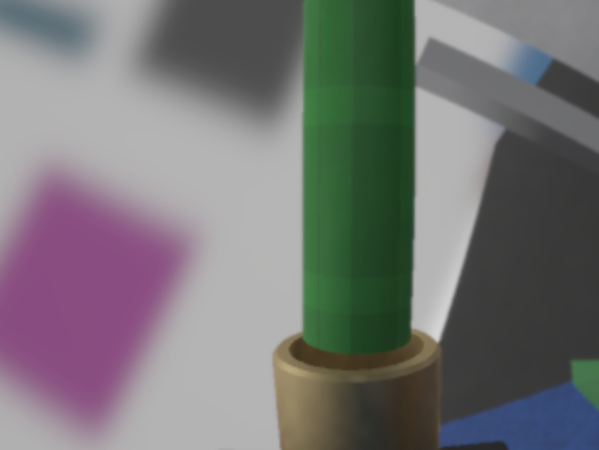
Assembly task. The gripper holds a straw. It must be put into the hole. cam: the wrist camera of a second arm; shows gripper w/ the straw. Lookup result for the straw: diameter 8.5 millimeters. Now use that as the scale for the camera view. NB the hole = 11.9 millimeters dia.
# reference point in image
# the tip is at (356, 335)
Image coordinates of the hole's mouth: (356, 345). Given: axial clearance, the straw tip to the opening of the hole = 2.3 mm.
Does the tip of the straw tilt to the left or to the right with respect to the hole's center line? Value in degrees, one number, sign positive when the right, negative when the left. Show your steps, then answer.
Tip at (356, 335)
20 mm back along its center line: (359, 76)
If it were straight, that would be at (346, 77)
The difference has a component of 12.9 px to the right
At about 13.17 px/mm, that's 12.9 / 13.17 = 1.0 mm
Its tail end leans asin(1.0 / 20) = 3° that way, so its tip points to the left
So: -3

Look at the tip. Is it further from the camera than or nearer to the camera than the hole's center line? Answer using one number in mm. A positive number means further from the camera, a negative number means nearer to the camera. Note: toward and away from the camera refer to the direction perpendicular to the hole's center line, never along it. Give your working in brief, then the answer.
Tip at (356, 335), hole at (356, 345)
Gap along the axis ≈ 2.3 mm
Pushed straight in, it lands at (357, 362)
Its miss has a component of 16.9 px nearer to the camera
Scale that way ≈ 4.0 px/mm
Offset = 16.9 / 4.0 = 4.2 mm
So: -4.2

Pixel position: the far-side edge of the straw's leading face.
(356, 319)

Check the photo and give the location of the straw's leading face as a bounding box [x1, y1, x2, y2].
[302, 319, 410, 354]

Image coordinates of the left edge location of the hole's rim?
(289, 347)

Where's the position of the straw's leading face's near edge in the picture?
(357, 354)
